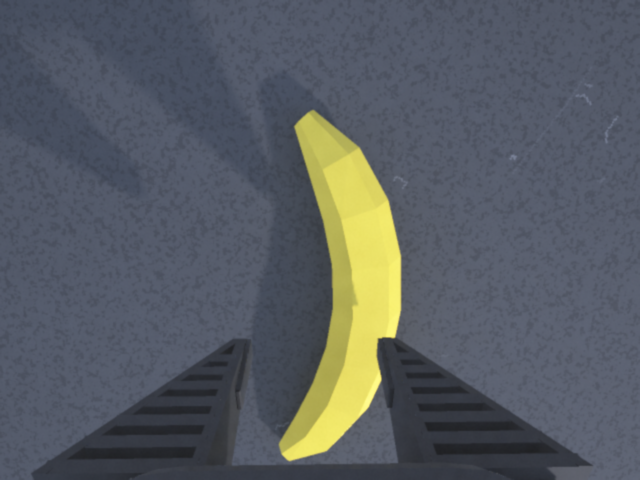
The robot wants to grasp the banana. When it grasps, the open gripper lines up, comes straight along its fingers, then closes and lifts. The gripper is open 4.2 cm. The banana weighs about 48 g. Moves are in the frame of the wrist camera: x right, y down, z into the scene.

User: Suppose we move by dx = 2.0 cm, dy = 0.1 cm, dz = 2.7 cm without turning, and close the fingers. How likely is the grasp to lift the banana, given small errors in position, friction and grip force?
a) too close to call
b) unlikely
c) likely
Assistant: c

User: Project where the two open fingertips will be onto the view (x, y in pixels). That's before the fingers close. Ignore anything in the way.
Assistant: (312, 331) and (415, 331)
